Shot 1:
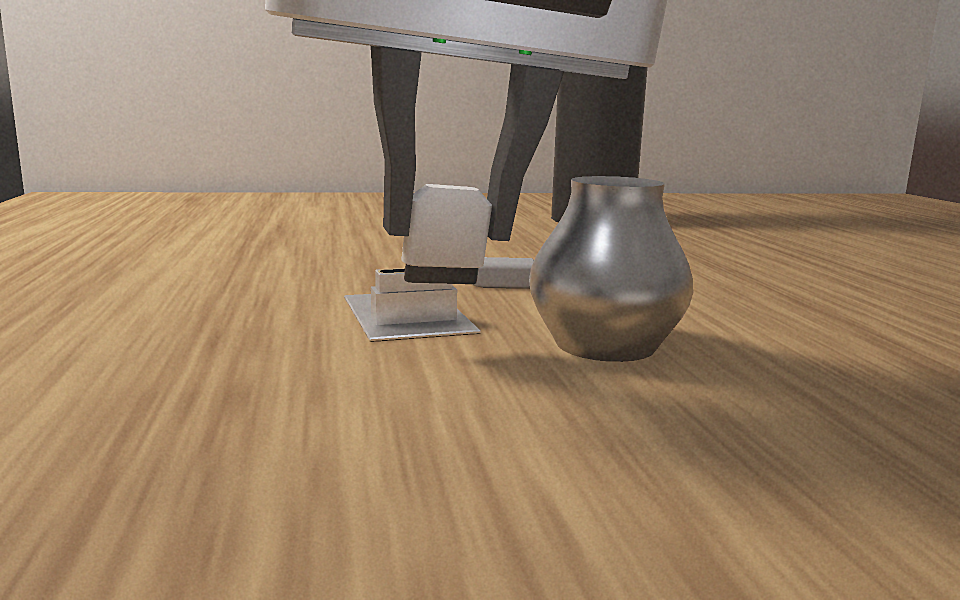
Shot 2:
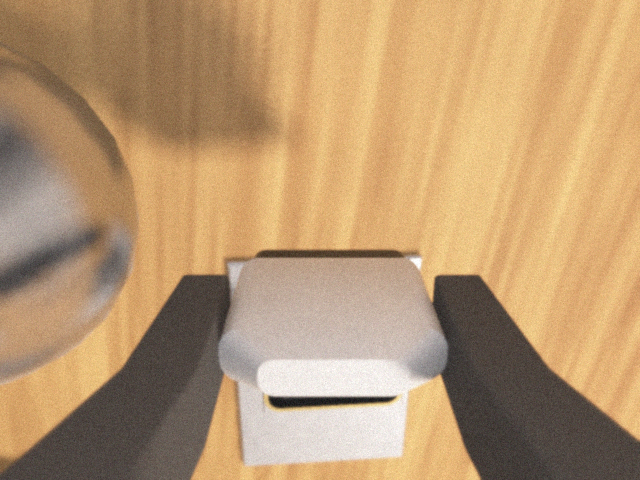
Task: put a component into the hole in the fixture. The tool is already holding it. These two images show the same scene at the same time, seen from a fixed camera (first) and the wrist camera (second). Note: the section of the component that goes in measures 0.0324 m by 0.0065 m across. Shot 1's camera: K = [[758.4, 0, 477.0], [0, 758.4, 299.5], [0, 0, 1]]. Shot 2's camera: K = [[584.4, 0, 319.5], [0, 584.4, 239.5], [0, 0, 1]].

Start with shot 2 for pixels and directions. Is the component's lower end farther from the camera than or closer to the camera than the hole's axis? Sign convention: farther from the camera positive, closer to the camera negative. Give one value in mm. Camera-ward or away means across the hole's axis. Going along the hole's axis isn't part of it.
-40.9
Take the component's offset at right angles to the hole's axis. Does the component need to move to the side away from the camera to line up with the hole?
Yes
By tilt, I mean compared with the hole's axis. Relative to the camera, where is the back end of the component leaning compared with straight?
Toward the camera
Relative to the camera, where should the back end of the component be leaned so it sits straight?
Away from the camera
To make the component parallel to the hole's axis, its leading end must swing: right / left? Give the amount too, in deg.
Left, 4°
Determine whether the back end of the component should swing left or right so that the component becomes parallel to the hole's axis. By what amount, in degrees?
Right, 4°
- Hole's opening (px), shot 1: [414, 270]
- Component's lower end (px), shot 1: [440, 281]
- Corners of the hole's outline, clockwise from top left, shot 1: [378, 270], [444, 266], [448, 270], [381, 273]
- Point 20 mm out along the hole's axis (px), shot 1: [414, 229]
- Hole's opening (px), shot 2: [333, 395]
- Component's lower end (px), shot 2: [329, 263]
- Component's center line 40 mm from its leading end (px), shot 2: [333, 372]
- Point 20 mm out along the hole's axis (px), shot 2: [342, 457]
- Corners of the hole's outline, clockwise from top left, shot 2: [267, 387], [399, 380], [397, 402], [268, 409]
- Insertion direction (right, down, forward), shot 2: [-0.08, -0.46, 0.88]
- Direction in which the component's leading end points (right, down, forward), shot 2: [0.00, -0.37, 0.93]
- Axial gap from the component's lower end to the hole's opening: 4.3 mm
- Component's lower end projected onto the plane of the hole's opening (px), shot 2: [327, 253]
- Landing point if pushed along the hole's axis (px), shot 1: [440, 290]
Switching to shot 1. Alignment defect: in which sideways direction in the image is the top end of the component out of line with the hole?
Right
